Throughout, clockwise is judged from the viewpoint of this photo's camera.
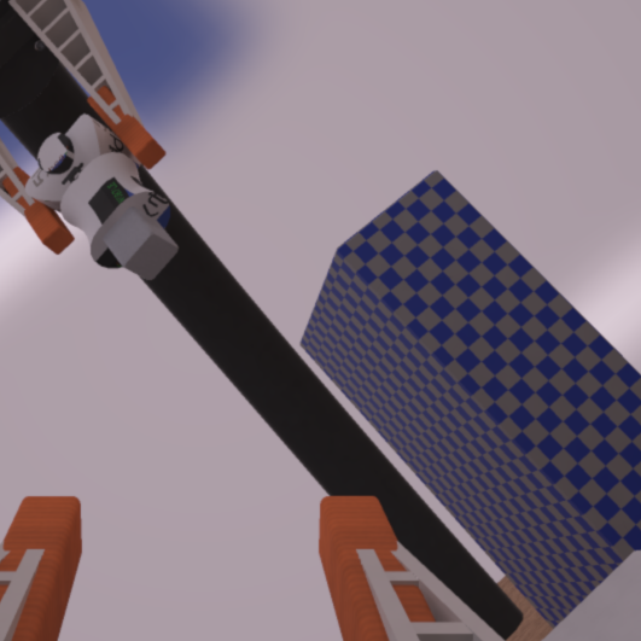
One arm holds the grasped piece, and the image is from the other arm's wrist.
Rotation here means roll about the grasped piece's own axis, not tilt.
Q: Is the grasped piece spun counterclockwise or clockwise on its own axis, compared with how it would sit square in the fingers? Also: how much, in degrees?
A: Counterclockwise, 9 degrees
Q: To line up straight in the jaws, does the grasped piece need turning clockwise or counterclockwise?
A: Clockwise
